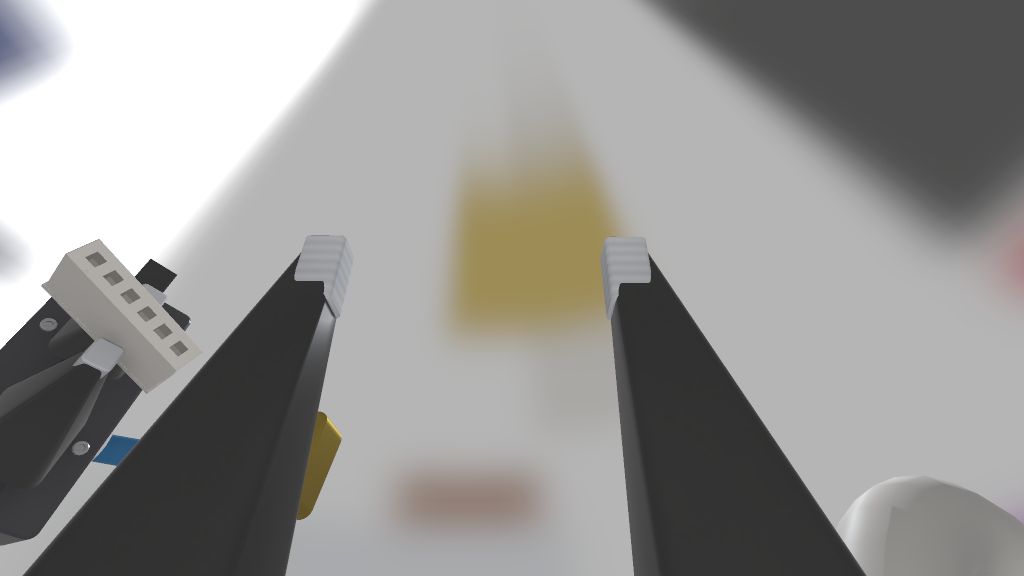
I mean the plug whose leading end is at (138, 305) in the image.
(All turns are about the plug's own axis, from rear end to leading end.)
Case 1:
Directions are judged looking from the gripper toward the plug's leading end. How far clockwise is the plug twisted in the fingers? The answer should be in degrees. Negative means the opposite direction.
-20
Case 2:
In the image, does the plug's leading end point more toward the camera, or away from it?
Toward
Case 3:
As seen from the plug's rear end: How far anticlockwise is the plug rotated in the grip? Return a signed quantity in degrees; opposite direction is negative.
20
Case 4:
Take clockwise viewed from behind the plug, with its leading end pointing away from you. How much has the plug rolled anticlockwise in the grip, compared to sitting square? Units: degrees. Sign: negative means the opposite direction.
20
